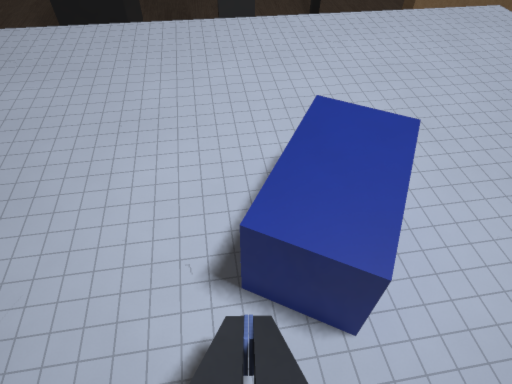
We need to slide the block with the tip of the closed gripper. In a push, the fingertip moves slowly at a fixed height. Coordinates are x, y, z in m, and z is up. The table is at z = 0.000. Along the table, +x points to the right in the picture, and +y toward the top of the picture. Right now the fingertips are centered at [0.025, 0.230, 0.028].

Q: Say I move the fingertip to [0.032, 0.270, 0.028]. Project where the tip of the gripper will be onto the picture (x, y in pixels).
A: [265, 240]

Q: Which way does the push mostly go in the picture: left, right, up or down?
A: up

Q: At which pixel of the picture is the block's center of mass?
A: [334, 201]

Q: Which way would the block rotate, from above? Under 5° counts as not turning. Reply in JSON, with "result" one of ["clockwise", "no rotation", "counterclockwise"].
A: {"result": "clockwise"}
